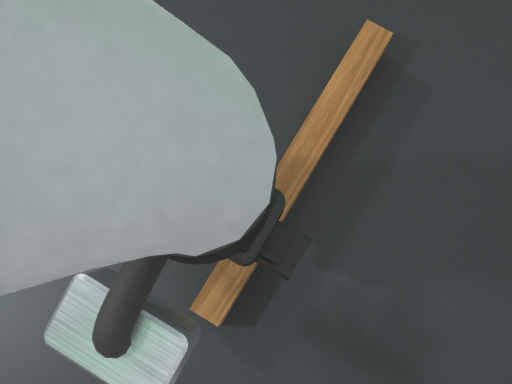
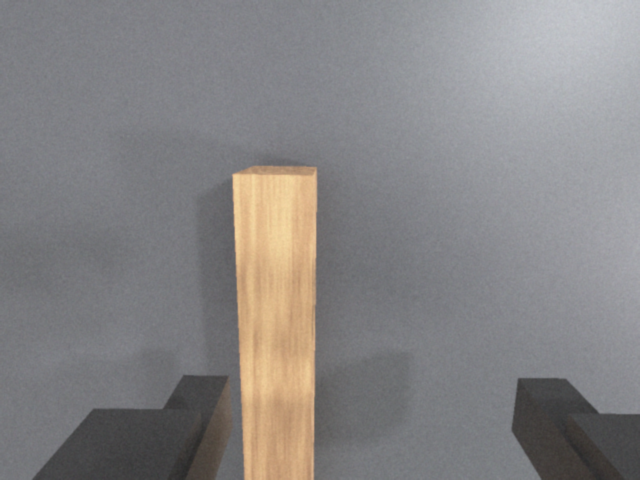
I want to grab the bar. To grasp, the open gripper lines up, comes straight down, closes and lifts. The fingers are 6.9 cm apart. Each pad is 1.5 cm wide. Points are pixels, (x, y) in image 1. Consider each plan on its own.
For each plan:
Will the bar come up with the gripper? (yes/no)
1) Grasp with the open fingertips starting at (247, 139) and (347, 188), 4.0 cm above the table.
no
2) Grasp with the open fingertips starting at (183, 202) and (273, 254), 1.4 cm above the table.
yes
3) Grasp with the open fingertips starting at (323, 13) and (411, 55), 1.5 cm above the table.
yes
